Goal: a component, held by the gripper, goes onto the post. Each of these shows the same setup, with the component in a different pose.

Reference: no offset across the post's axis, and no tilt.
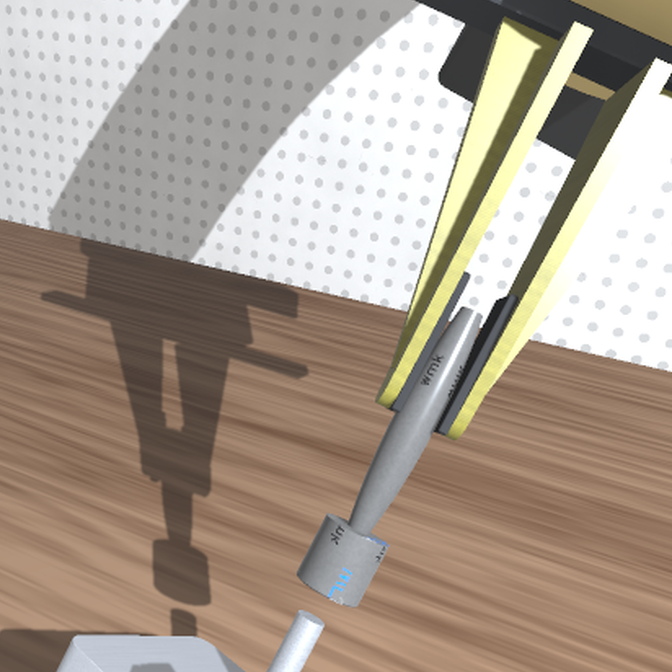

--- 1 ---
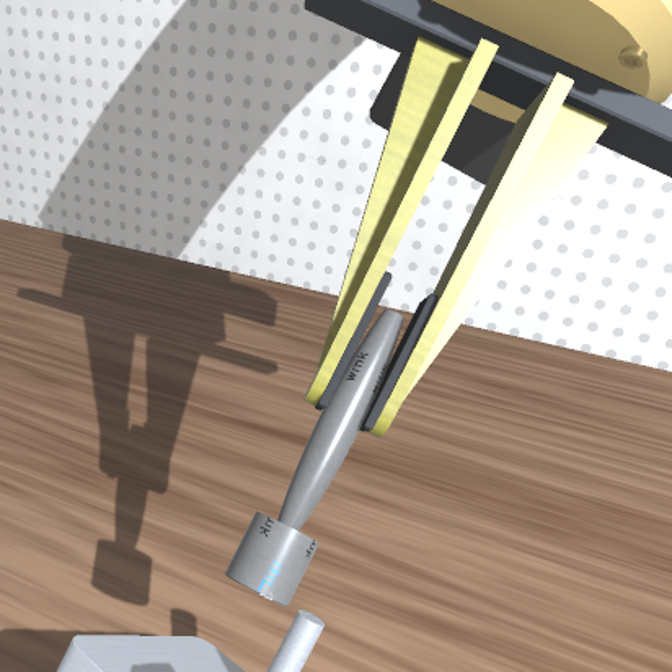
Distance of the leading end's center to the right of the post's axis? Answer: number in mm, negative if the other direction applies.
-13.0

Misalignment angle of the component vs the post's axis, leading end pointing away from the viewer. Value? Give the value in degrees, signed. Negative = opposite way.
-12

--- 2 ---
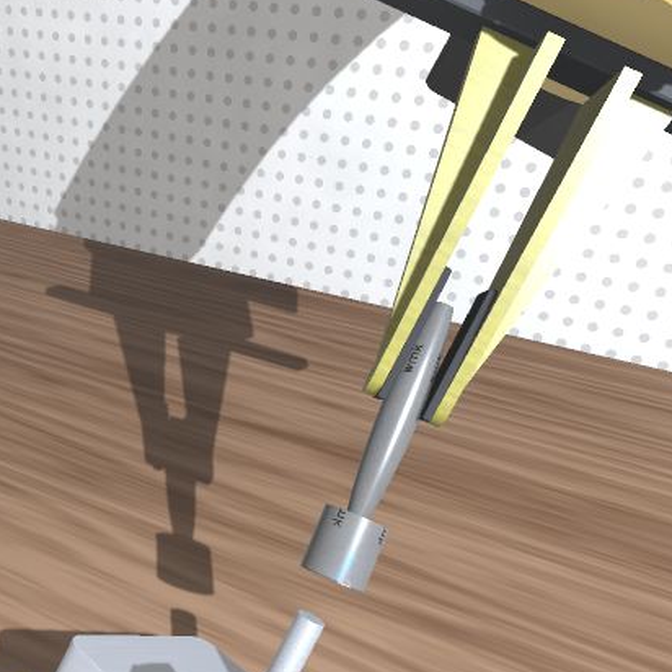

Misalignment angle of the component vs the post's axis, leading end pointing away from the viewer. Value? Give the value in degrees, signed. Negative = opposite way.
-10

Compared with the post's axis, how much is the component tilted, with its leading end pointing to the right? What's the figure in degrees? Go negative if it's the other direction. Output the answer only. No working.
5

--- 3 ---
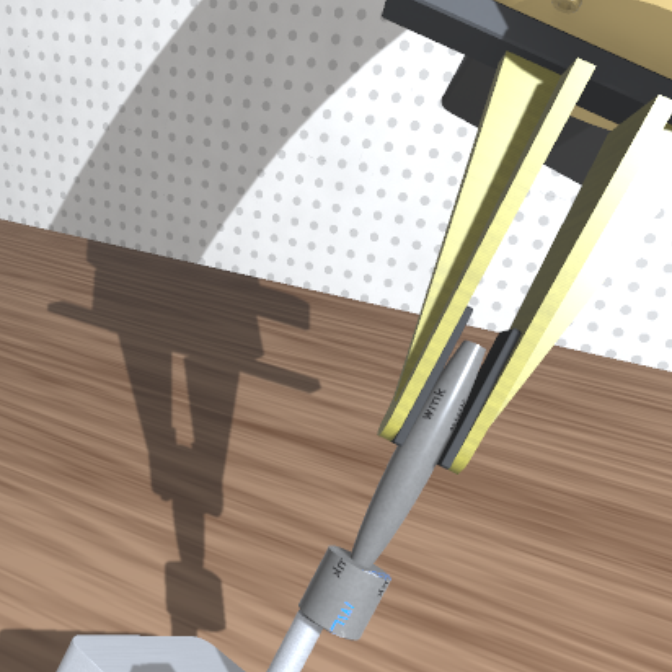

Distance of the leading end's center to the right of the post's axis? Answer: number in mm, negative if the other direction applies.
3.6

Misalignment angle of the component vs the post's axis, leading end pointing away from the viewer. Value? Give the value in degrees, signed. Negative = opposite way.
1

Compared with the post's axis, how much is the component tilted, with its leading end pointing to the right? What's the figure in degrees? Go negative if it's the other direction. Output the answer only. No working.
0

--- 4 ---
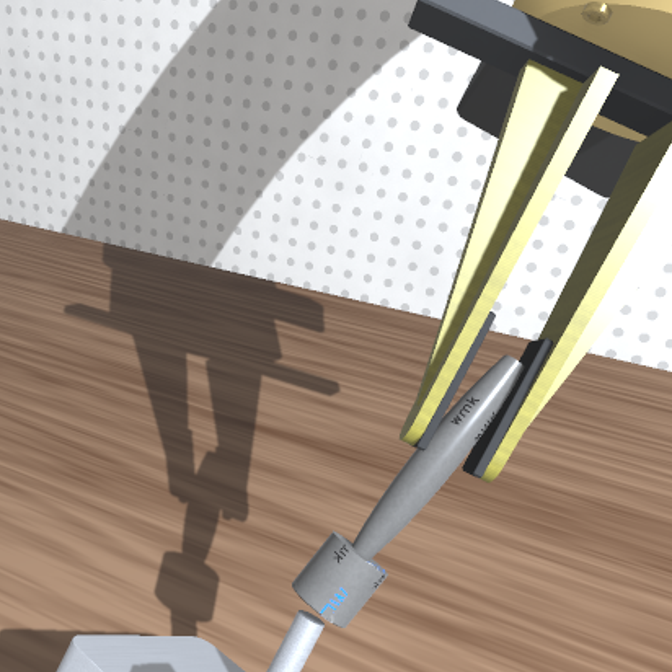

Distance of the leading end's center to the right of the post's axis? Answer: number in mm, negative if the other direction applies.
0.0

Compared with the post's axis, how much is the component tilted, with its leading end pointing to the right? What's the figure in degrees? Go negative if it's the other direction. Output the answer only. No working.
-11

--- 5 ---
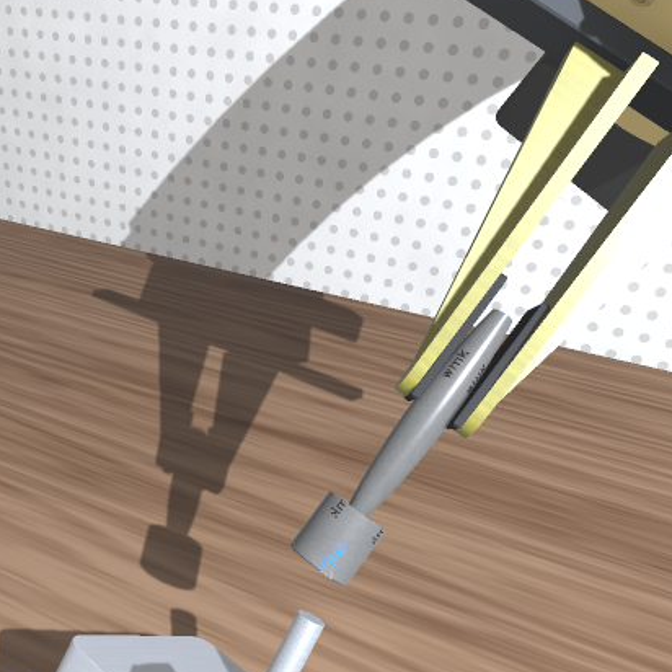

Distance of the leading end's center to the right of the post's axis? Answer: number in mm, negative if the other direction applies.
-4.1

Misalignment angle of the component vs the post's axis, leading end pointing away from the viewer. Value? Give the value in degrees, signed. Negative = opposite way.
-5

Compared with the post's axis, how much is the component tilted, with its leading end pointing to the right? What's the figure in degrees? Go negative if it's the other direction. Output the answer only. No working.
-9

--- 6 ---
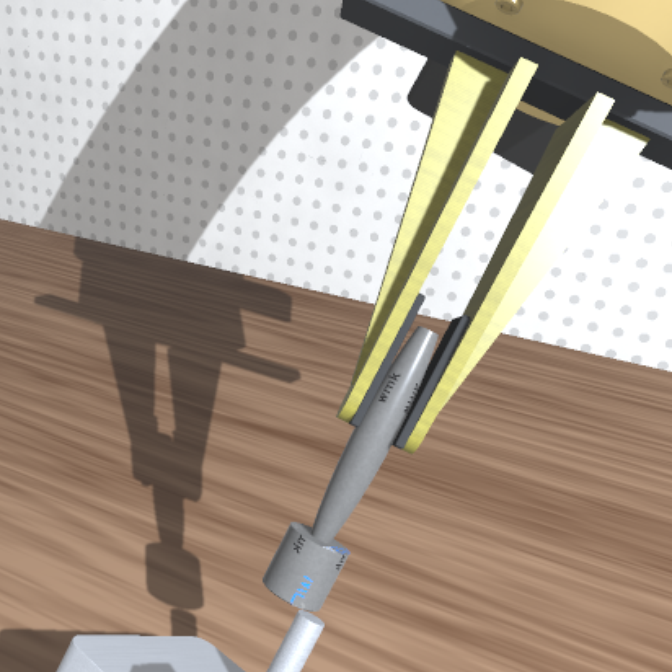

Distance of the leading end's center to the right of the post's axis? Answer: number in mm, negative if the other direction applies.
-6.4

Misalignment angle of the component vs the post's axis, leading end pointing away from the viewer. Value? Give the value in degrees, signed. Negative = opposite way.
3

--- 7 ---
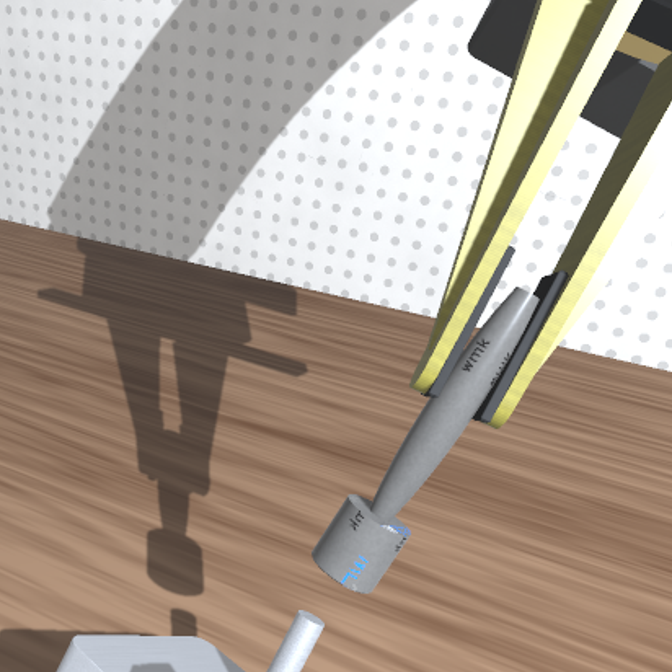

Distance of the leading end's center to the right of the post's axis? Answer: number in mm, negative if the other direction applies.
1.0

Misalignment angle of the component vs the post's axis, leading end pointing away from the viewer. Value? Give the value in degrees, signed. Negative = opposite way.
8

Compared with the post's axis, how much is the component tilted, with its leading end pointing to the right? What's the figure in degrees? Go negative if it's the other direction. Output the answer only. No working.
-6
